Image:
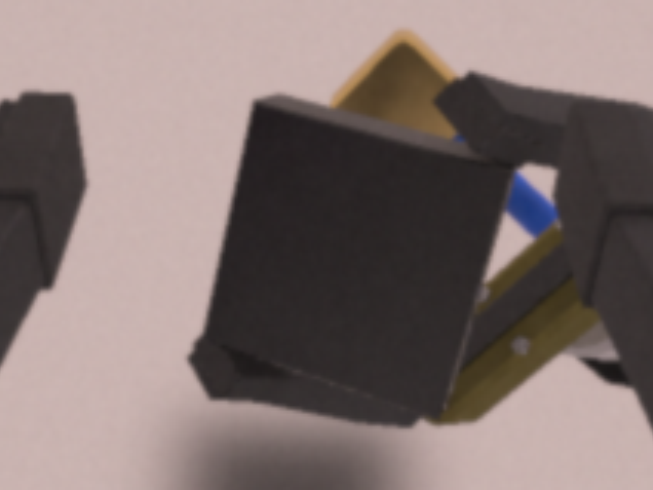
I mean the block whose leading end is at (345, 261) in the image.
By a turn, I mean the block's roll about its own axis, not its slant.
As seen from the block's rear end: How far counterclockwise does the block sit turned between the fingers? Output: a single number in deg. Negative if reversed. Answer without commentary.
-30

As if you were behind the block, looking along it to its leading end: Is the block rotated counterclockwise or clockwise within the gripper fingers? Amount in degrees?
Clockwise, 30°

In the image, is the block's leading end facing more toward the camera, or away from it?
Toward
